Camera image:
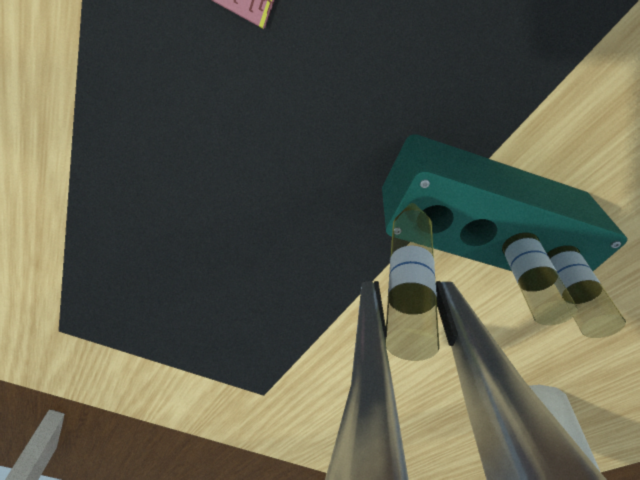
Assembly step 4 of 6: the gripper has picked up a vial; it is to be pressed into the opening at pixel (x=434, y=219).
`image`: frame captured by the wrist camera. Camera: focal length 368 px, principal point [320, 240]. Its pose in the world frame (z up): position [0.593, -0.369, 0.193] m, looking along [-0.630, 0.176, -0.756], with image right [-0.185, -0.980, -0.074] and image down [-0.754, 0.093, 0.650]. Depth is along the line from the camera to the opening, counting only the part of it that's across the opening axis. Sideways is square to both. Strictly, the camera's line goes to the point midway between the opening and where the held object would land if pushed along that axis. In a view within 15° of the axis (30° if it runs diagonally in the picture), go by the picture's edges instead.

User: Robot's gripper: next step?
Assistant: Swing the vial's back end 6.0° right and 3.2° away from the camera, pivoting on its leading end. Move the vial 9.3 mm right and 12.8 mm away from the camera. Then push it straight in.
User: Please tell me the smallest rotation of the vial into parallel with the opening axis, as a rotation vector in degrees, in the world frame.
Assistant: [6, -2, 0]
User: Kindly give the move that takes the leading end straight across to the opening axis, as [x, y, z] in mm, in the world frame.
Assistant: [-11.0, -11.3, 0.0]
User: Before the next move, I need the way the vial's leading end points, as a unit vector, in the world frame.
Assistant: [-0.04, -0.11, -0.99]
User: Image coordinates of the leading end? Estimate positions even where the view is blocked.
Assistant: [412, 206]
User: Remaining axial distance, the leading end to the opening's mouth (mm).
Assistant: 1.9 mm
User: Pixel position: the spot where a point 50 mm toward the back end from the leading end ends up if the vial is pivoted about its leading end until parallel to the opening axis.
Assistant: [426, 281]
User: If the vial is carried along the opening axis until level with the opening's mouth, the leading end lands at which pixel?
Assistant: [411, 204]
